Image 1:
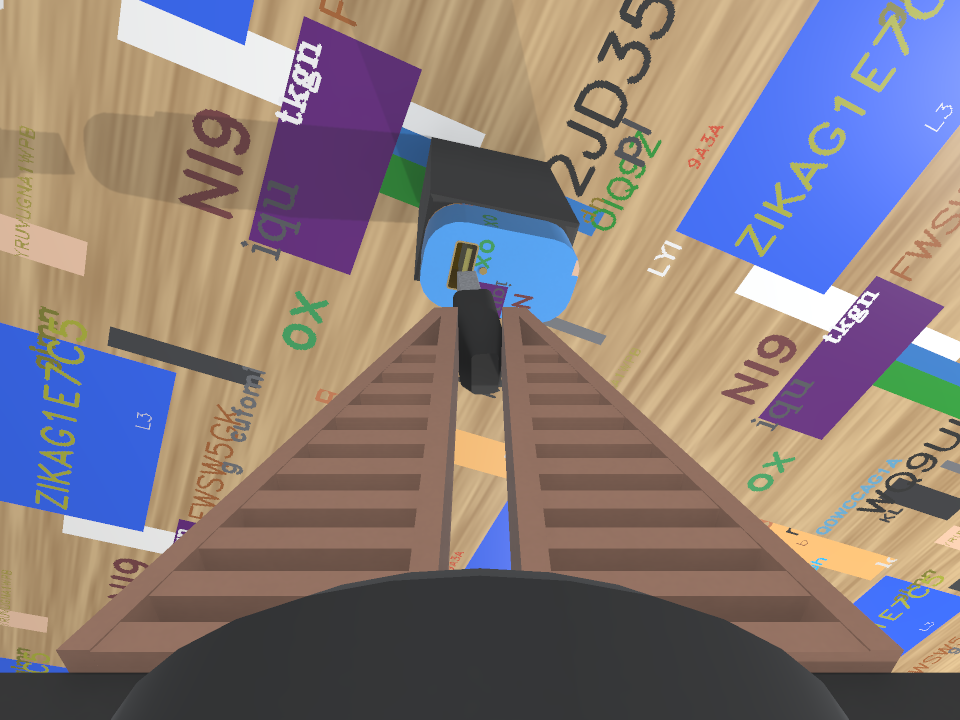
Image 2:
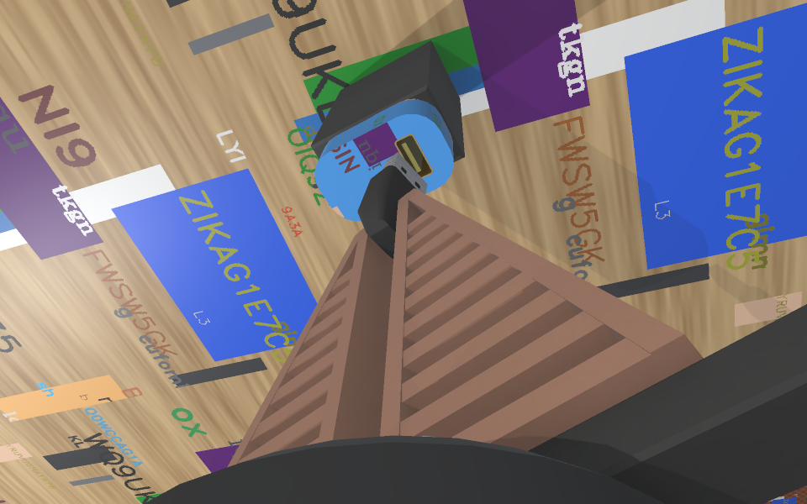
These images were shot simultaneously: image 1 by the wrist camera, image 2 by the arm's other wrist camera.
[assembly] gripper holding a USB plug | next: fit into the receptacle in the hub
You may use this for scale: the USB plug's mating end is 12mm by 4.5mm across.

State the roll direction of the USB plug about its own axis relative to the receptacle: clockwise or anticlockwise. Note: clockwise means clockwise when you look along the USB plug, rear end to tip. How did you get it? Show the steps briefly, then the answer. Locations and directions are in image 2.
Across its tip, its midline runs from (391, 156) to (421, 189)
Matched to the receptacle, that would run from (395, 153) to (417, 191)
So it's rolled about 13° anticlockwise
Answer: anticlockwise
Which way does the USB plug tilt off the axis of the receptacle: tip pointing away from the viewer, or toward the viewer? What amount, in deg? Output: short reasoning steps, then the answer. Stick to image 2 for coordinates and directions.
If it were straight, the USB plug would be seen about 25° from end-on
It's seen about 27° from end-on
Its rear end leans 27 - 25 = 2° away from the viewer, so its tip points toward the viewer
Answer: 2 degrees toward
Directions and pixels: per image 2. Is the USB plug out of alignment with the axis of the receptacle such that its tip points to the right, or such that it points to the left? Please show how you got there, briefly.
Tip at (406, 172)
30 mm back along its center line: (389, 232)
If it were straight, that would be at (399, 230)
The difference has a component of 9.4 px to the left
At about 4.59 px/mm, that's 9.4 / 4.59 = 2.0 mm
Its rear end leans asin(2.0 / 30) = 4° that way, so its tip points to the right
Answer: right
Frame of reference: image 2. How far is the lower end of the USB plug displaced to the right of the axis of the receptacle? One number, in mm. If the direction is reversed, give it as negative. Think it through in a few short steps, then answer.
Tip at (406, 172), receptacle at (414, 157)
Gap along the axis ≈ 12.0 mm
Pushed straight in, it lands at (409, 155)
Its miss has a component of 5.0 px to the left
Scale that way ≈ 3.54 px/mm
Offset = 5.0 / 3.54 = 1.4 mm
Answer: -1.4
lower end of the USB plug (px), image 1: (466, 293)
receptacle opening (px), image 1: (462, 266)
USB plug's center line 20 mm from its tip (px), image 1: (476, 339)
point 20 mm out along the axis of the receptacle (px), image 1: (465, 304)
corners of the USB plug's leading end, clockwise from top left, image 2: (385, 161), (398, 151), (428, 184), (415, 193)
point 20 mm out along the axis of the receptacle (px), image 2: (410, 188)
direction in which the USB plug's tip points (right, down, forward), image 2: [0.13, -0.56, 0.82]
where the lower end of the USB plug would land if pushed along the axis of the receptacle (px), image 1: (464, 271)
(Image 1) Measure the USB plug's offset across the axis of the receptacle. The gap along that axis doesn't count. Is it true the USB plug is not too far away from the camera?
No
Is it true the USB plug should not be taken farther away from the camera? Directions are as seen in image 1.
Yes
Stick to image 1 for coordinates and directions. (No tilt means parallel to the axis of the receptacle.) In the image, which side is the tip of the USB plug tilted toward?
Left
